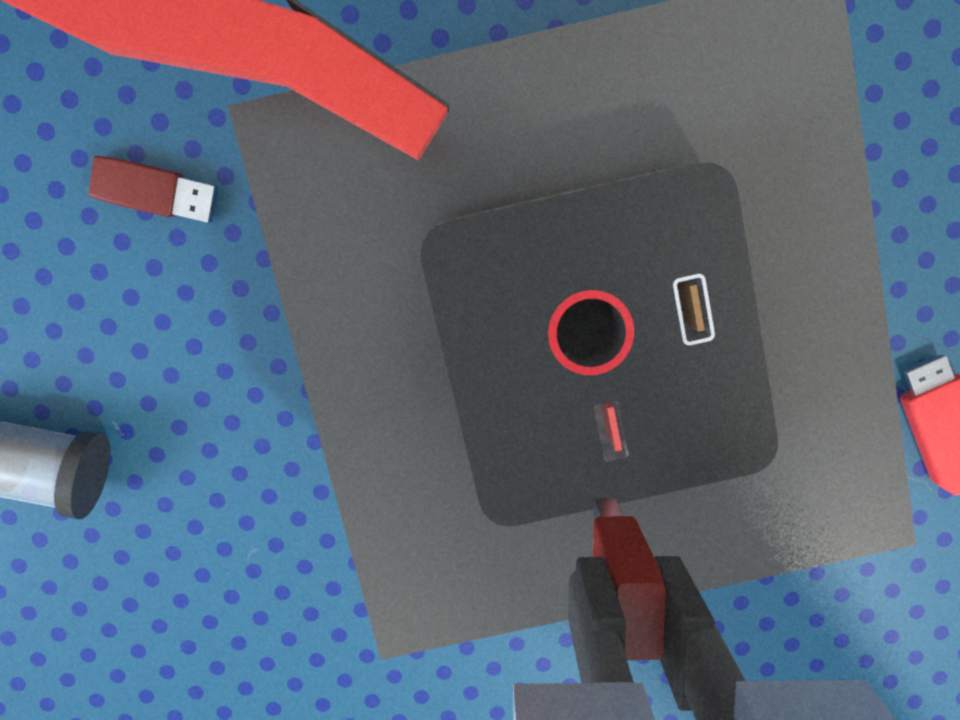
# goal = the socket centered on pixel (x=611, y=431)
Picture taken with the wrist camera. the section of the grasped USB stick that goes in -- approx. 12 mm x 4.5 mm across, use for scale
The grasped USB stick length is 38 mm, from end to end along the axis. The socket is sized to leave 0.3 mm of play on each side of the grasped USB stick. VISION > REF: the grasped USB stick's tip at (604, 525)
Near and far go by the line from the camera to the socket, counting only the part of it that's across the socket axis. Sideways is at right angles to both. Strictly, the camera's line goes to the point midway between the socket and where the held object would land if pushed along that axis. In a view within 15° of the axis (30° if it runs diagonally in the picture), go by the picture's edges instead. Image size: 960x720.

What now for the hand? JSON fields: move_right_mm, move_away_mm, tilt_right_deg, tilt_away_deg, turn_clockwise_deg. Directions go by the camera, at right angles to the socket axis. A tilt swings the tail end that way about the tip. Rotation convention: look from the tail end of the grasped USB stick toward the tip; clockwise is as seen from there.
{"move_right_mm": 9.8, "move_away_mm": -13.7, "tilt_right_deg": 1, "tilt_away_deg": 0, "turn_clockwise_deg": -12}
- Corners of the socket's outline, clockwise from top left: (593, 405), (617, 400), (628, 456), (604, 462)
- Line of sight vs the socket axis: 18.8°
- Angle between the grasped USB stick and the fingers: 0.0°
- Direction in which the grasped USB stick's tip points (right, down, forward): [0.00, -0.21, 0.98]
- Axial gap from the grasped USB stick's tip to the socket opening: 10.5 mm
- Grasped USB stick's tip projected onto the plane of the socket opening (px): (596, 506)
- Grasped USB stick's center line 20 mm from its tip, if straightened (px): (622, 569)
